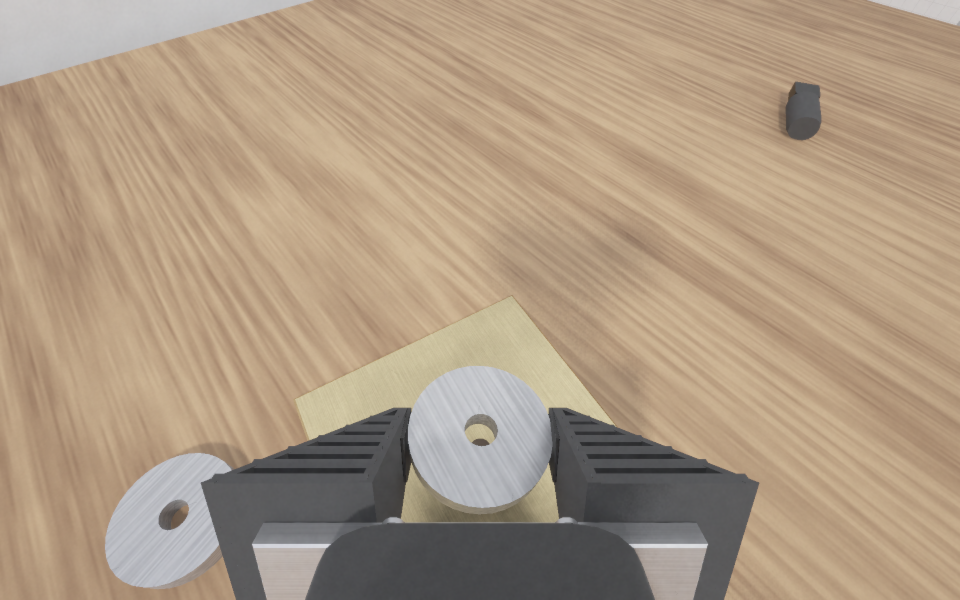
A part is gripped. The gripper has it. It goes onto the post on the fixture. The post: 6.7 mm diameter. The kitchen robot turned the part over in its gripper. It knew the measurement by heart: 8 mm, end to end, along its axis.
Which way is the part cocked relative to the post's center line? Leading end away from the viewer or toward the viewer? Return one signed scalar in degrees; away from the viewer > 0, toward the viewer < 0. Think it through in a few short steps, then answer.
If it were straight, the part would be seen about 20° from end-on
It's seen about 21° from end-on
Its rear end leans 21 - 20 = 1° away from the viewer, so its leading end points toward the viewer
Final answer: -1
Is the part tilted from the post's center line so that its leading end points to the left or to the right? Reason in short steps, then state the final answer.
Leading end at [478, 439]
10 mm back along its center line: [482, 426]
If it were straight, that would be at [478, 426]
The difference has a component of 3.5 px to the right
At about 3.53 px/mm, that's 3.5 / 3.53 = 1.0 mm
Its rear end leans asin(1.0 / 10) = 6° that way, so its leading end points to the left
Final answer: left
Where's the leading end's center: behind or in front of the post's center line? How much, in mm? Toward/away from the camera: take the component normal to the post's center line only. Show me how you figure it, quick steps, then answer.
Leading end at [478, 439], post at [480, 449]
Gap along the axis ≈ 3.4 mm
Pushed straight on, it lands at [478, 443]
Its miss has a component of 5.9 px away from the viewer
Scale that way ≈ 3.26 px/mm
Offset = 5.9 / 3.26 = 1.8 mm
Final answer: 1.8 mm behind
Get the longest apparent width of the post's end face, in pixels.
22
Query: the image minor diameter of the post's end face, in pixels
22
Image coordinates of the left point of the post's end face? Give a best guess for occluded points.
[469, 449]
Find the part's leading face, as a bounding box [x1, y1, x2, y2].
[408, 377, 546, 513]
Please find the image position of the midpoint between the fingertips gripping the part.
[480, 428]
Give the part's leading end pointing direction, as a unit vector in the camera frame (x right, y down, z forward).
[-0.10, 0.61, 0.78]
